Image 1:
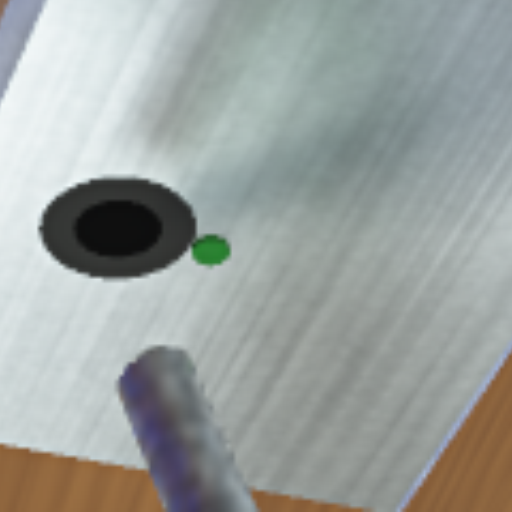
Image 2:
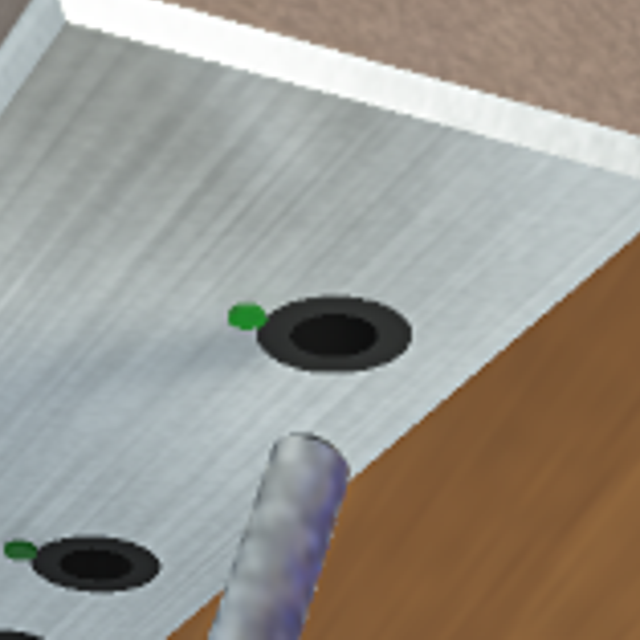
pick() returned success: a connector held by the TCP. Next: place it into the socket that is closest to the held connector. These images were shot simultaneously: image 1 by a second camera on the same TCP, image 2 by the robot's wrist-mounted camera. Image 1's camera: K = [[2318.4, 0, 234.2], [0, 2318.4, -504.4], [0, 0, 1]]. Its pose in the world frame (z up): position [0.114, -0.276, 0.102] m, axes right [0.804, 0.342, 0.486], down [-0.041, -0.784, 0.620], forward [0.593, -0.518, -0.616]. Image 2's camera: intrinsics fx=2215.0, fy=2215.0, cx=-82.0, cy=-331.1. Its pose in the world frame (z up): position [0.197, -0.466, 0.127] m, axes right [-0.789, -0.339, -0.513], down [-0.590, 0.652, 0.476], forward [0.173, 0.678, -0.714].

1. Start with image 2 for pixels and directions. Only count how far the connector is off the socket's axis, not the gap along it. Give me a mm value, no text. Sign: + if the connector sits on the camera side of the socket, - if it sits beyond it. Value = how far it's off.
1.6
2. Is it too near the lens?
Yes
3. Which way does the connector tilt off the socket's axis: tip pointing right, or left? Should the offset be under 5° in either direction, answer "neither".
Right
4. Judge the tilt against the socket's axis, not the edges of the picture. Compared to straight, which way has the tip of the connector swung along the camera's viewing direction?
Away from the camera
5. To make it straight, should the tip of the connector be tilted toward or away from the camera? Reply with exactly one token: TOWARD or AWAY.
TOWARD
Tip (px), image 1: (150, 365)
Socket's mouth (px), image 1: (117, 228)
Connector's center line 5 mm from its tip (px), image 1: (186, 450)
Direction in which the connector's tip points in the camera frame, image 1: [-0.37, -0.54, 0.75]
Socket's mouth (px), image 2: (334, 335)
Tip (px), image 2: (315, 450)
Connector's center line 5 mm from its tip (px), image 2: (286, 538)
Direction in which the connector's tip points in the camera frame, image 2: [0.40, -0.63, 0.67]
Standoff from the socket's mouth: 7.2 mm
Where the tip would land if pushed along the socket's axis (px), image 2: (307, 320)
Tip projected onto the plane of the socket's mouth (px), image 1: (149, 244)
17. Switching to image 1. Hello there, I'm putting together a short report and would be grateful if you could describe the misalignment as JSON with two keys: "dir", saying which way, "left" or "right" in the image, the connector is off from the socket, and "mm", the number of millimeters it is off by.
{"dir": "right", "mm": 1.6}
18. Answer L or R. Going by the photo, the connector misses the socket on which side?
R
